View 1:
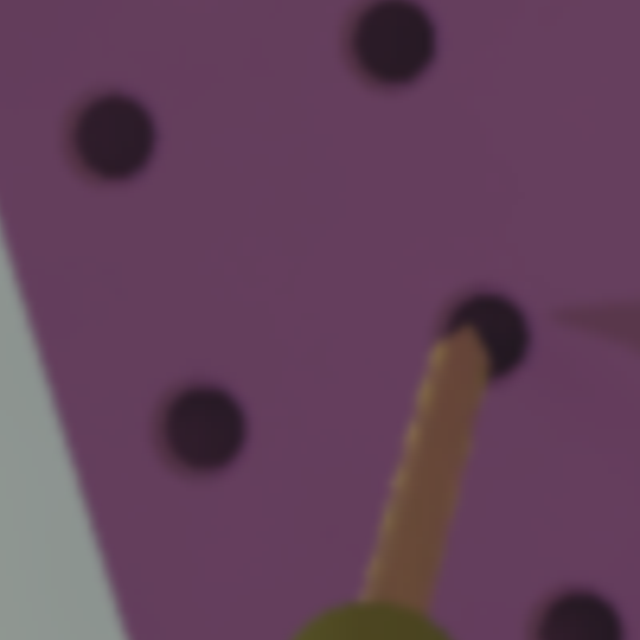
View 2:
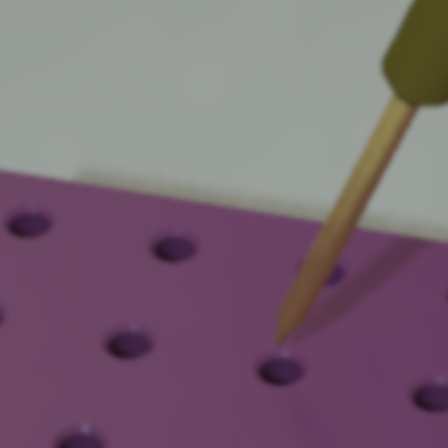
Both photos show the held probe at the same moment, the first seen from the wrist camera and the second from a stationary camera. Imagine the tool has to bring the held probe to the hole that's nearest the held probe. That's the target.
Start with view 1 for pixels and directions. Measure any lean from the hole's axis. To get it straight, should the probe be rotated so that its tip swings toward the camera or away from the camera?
Toward the camera

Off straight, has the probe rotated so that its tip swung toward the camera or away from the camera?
Away from the camera

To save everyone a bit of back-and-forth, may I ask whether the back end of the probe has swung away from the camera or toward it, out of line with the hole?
Toward

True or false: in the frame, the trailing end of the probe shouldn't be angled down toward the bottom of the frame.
True
